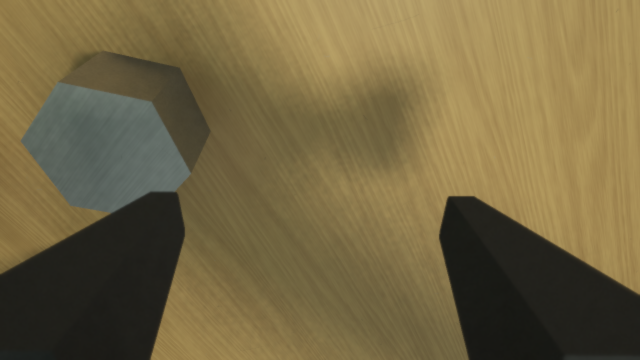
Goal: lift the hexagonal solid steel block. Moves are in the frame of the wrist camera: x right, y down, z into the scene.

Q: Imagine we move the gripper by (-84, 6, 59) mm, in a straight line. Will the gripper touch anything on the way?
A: No.

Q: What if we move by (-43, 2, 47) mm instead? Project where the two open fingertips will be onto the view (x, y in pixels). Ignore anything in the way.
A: (112, 208) and (303, 211)

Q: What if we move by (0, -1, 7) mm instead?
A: (189, 207) and (436, 211)
